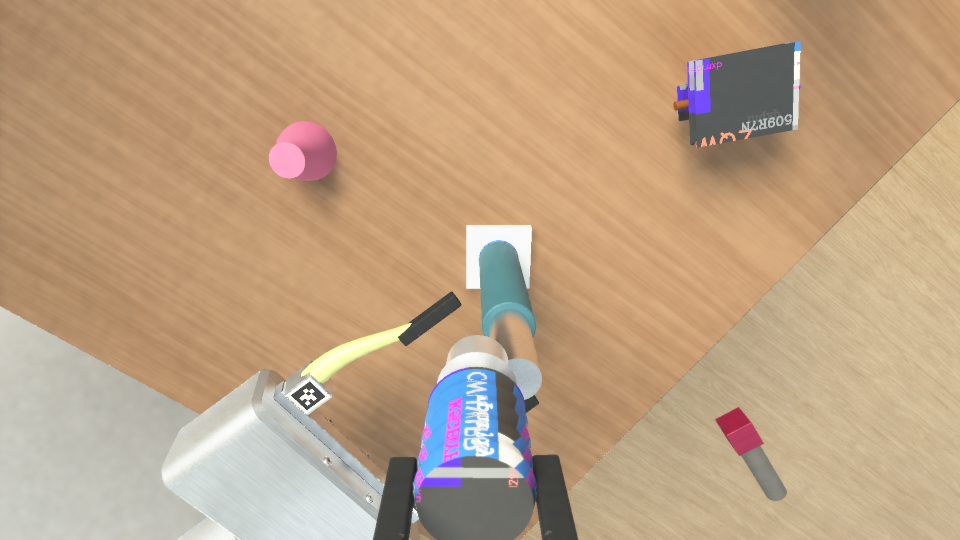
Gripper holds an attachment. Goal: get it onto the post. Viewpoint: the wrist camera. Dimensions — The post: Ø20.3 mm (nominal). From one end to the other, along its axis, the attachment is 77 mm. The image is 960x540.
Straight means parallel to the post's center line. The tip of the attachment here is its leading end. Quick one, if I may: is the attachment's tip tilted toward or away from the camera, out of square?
Away
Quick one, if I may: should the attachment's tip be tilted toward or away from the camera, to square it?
Toward
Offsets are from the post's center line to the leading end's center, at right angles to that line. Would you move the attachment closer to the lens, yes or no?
No
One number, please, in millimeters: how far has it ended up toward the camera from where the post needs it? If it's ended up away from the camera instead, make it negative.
+12 mm
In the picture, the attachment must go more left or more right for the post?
More right
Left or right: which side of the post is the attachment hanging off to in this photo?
left
